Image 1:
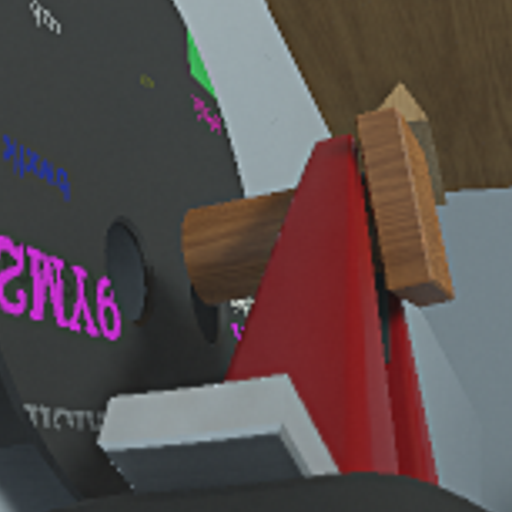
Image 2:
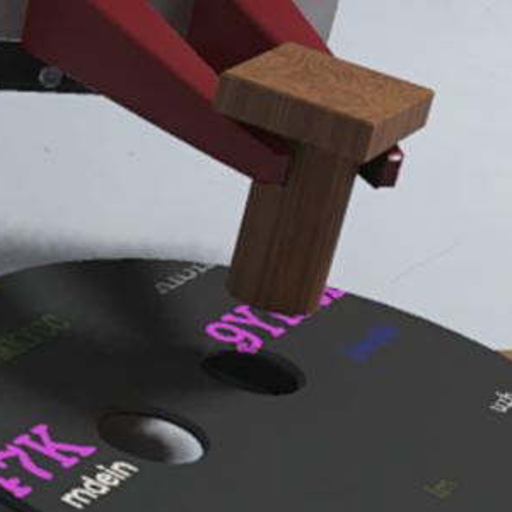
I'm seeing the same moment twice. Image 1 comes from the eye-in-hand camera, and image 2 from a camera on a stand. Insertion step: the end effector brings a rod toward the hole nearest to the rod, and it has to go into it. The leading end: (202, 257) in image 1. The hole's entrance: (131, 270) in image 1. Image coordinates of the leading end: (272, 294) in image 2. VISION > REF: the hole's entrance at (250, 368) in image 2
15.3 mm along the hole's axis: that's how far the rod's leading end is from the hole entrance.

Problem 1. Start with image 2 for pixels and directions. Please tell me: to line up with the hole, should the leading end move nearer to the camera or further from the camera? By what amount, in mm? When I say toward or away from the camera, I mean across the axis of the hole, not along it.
nearer, 1.2 mm

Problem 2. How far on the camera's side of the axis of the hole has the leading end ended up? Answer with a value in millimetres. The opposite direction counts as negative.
-1.2

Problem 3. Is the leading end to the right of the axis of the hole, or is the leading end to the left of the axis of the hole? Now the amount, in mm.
right, 0.4 mm

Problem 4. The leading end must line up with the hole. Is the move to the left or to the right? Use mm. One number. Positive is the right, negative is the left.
-0.4
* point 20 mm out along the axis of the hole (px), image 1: (228, 253)
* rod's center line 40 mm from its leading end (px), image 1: (414, 212)
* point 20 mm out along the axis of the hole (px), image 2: (276, 273)
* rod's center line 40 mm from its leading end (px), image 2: (326, 94)
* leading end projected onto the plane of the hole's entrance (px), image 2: (253, 366)
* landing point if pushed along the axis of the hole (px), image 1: (128, 270)
